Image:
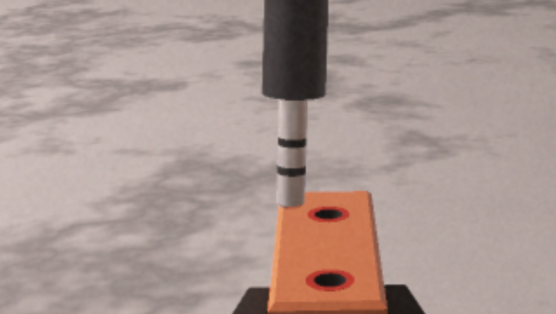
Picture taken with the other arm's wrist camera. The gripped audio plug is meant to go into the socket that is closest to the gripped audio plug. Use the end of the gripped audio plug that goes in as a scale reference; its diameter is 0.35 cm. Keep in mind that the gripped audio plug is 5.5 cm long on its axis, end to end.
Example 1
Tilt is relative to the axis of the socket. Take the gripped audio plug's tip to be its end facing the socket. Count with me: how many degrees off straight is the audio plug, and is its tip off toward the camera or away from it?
4 degrees, toward the camera.
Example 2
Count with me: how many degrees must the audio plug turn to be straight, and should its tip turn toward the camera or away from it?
4 degrees, away from the camera.
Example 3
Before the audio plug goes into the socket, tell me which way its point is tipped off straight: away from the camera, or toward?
Toward
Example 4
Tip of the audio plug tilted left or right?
Left
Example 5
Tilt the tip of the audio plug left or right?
Right
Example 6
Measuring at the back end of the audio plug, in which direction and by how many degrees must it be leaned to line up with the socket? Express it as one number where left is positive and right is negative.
+3°
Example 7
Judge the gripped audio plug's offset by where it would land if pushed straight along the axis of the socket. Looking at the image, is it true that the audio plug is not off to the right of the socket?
Yes
